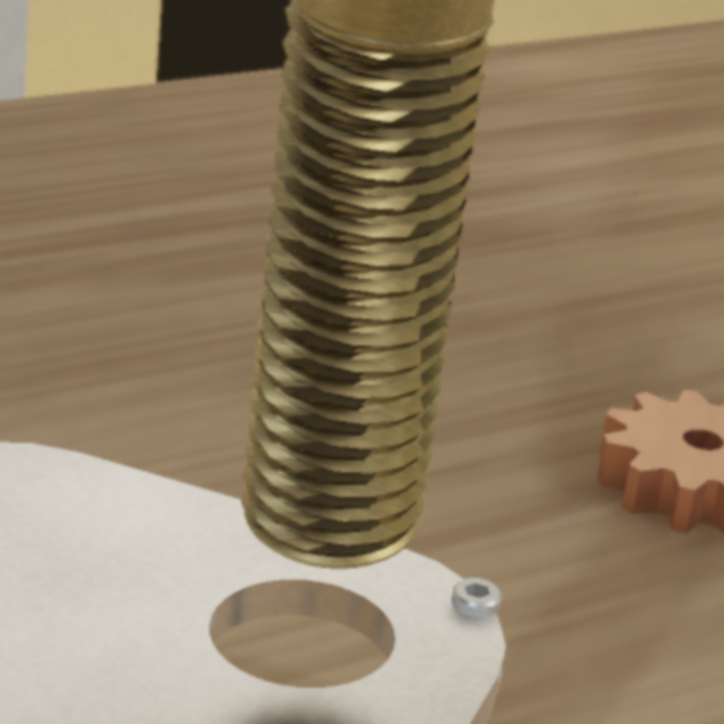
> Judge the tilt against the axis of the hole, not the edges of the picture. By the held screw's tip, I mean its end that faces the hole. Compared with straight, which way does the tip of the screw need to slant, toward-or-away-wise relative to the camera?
Toward the camera
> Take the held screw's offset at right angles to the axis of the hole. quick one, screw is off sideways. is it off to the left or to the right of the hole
to the right
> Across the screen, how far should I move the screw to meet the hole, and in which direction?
1.4 mm to the left
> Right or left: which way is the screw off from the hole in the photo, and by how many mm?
Right, 1.4 mm
